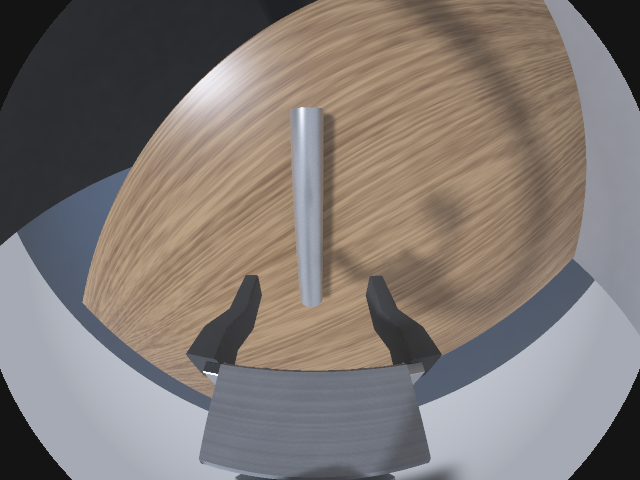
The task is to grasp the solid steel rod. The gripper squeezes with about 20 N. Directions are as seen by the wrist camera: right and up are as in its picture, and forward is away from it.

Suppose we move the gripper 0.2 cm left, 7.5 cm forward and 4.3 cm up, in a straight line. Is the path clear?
Yes

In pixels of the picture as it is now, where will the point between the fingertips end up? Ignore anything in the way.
[314, 226]

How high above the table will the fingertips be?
1.6 cm

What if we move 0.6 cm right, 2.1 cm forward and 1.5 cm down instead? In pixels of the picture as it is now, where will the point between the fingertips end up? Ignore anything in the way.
[323, 300]

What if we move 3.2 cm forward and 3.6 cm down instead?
[315, 322]

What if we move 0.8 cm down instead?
[313, 299]

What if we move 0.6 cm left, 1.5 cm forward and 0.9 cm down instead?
[305, 294]

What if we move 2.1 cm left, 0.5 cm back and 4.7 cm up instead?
[278, 210]

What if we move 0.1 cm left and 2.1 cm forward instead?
[313, 280]

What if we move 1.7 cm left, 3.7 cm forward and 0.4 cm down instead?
[294, 281]

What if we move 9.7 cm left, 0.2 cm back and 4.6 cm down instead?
[188, 338]
